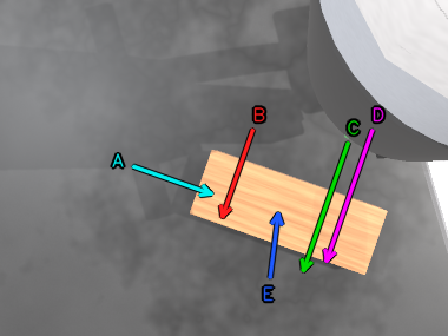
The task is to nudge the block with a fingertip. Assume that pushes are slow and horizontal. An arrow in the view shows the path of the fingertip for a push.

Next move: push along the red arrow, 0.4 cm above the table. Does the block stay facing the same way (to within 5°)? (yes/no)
no
